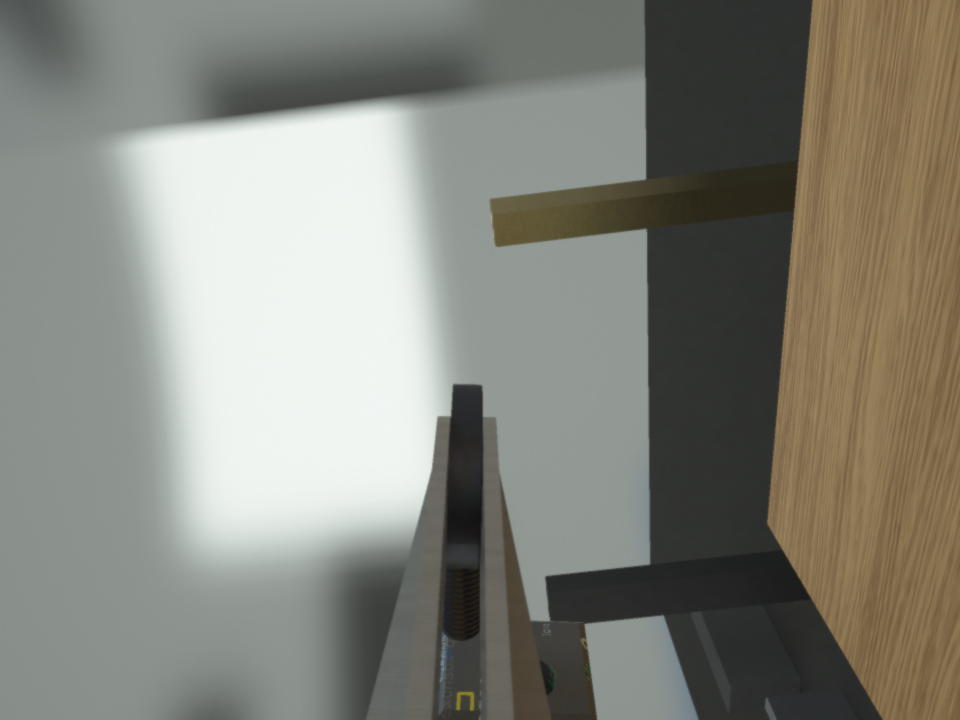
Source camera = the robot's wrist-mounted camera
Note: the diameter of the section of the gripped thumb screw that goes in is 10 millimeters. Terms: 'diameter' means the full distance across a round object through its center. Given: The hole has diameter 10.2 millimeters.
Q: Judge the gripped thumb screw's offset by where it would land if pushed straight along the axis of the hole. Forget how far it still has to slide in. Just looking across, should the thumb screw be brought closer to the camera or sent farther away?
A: closer
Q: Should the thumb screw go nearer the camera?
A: Yes
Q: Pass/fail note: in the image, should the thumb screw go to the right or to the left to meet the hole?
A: To the right
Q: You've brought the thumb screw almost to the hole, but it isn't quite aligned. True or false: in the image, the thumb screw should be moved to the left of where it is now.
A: False
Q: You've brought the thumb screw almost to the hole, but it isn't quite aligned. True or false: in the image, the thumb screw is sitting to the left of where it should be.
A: True
